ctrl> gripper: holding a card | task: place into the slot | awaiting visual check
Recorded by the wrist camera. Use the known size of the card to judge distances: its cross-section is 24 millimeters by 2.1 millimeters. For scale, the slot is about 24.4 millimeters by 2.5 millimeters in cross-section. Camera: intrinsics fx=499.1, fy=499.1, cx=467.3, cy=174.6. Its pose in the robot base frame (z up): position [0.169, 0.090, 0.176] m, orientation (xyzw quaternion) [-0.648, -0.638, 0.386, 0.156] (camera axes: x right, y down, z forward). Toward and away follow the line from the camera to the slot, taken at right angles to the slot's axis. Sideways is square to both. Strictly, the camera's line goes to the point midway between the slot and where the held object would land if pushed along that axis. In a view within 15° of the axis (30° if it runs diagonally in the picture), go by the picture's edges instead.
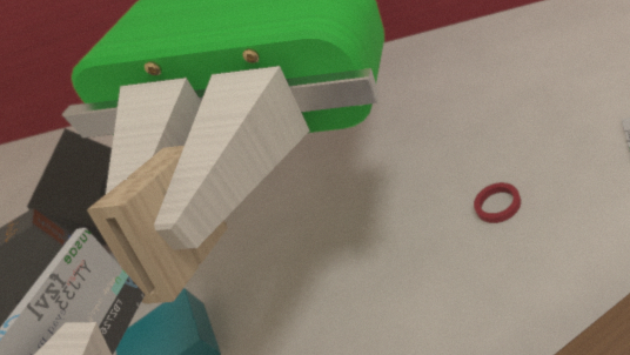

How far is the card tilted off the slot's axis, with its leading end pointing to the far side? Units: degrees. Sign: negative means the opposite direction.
-2

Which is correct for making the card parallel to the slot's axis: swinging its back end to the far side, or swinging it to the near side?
Near side

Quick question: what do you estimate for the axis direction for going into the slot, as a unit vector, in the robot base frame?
[-0.96, -0.17, -0.23]

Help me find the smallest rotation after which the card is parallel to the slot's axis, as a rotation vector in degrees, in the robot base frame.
[2, -9, -3]
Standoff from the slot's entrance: 5.8 mm
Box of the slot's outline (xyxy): [105, 217, 158, 294]
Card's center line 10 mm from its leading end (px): [92, 296]

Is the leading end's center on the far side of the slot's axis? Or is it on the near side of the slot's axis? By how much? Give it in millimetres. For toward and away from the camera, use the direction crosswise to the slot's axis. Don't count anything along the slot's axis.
1.8 mm to the near side

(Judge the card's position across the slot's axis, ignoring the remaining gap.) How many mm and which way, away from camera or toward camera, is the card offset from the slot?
1.8 mm toward the camera.

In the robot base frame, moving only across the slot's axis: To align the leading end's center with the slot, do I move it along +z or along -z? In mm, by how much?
2.8 mm -z
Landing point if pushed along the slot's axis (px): [128, 248]

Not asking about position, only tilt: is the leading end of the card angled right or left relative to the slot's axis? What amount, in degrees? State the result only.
10° left

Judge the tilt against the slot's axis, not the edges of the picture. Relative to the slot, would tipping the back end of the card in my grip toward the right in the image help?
No
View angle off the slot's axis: 50°

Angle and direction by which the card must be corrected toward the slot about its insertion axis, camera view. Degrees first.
2° clockwise

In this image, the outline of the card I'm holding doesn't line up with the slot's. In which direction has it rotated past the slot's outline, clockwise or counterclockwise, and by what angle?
Counterclockwise, 2°.
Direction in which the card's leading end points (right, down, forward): [-0.08, -0.61, 0.79]
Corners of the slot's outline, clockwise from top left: [105, 218], [114, 217], [158, 293], [149, 294]
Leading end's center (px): [113, 263]
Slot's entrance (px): [133, 257]
